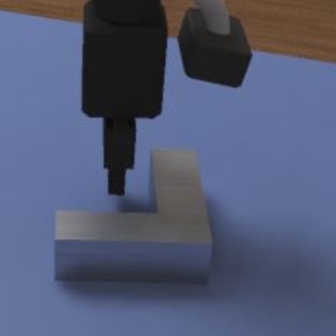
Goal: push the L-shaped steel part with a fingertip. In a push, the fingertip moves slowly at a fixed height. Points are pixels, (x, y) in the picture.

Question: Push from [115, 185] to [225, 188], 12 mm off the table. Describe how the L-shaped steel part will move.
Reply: It slides, and turns clockwise by about 40° (seen from above).
